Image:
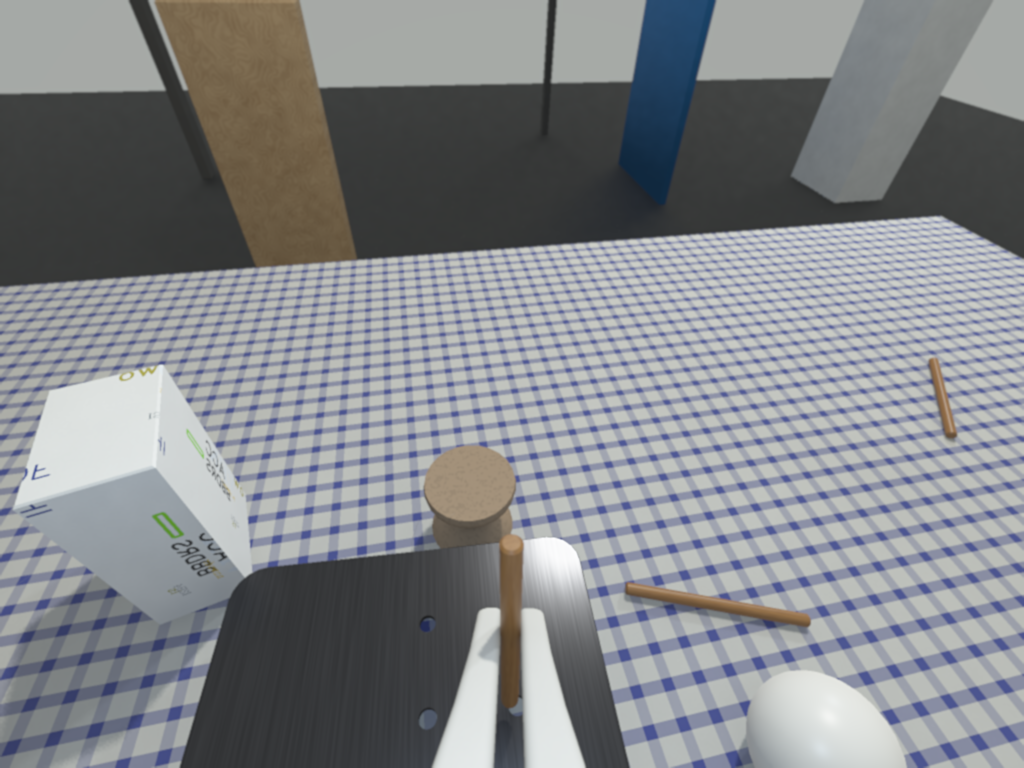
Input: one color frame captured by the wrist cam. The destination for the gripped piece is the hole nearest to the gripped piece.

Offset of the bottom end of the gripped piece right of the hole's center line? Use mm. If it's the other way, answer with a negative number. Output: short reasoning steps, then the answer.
Tip at (509, 699), hole at (517, 705)
Gap along the axis ≈ 8.2 mm
Pushed straight in, it lands at (509, 707)
Its miss has a component of 8.1 px left
Scale that way ≈ 3.61 px/mm
Offset = 8.1 / 3.61 = 2.2 mm
So: -2.2
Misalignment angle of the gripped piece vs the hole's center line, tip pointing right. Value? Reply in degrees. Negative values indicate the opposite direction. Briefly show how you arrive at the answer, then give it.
Tip at (509, 699)
50 mm back along its center line: (510, 591)
If it were straight, that would be at (515, 629)
The difference has a component of 4.1 px left
At about 5.03 px/mm, that's 4.1 / 5.03 = 0.8 mm
Its back end leans asin(0.8 / 50) = 1° that way, so its tip points right
So: 1
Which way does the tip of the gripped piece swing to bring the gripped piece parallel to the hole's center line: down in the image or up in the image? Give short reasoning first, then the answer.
Tip at (509, 699)
50 mm back along its center line: (510, 591)
If it were straight, that would be at (515, 629)
The difference has a component of 39.3 px up in the image
At about 5.19 px/mm, that's 39.3 / 5.19 = 7.6 mm
Its back end leans asin(7.6 / 50) = 9° that way, so its tip points down in the image
So: Up
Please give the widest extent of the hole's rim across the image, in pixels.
21 px
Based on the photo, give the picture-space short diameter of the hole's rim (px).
18 px
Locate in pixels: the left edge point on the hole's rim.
(508, 705)
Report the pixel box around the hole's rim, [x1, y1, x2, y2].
[508, 694, 526, 716]
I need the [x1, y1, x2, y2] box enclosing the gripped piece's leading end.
[503, 692, 516, 706]
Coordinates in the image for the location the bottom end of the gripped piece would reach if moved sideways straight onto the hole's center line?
(518, 697)
